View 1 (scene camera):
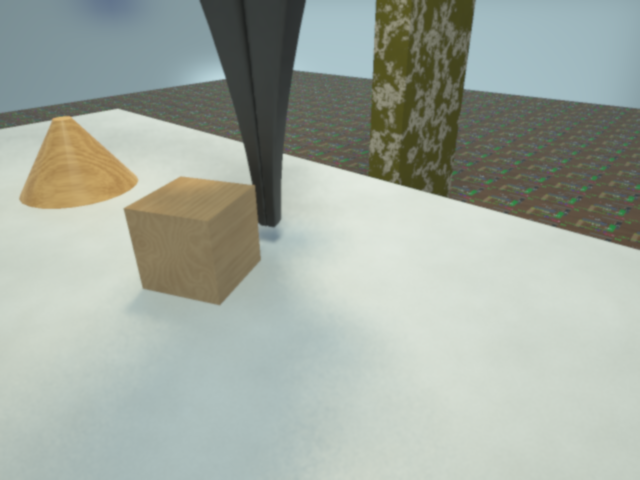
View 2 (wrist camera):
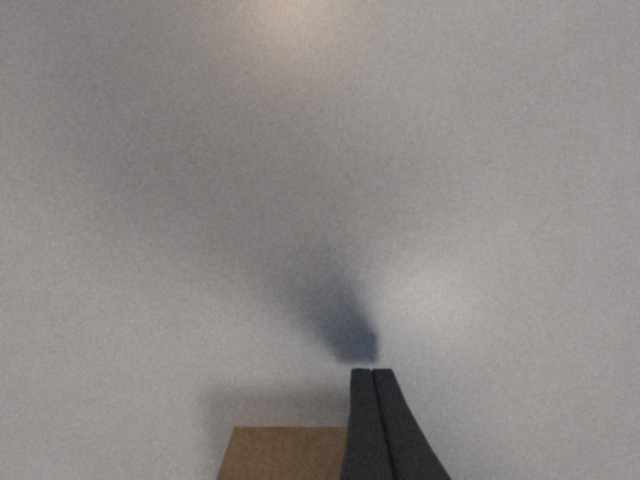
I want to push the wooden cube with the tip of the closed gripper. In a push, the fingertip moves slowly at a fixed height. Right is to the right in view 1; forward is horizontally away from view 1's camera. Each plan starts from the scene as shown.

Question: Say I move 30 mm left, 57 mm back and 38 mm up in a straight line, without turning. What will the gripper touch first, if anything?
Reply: The wooden cube

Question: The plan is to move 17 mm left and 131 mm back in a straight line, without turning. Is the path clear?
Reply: No

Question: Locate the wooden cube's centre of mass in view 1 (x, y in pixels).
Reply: (199, 236)
